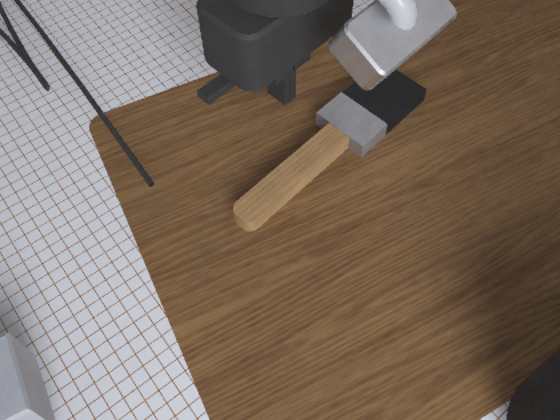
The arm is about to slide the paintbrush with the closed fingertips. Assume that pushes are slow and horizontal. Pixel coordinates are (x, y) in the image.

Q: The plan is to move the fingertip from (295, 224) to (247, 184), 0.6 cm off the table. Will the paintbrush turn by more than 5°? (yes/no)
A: yes
